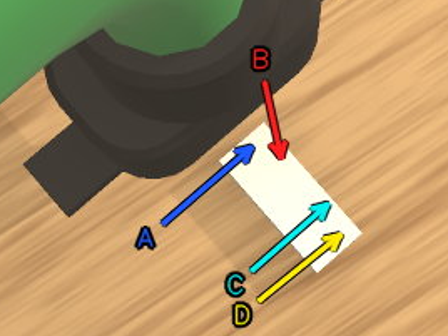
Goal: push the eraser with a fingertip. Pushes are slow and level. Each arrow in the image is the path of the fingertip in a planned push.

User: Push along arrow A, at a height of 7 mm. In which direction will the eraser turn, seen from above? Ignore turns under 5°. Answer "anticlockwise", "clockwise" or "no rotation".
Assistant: clockwise
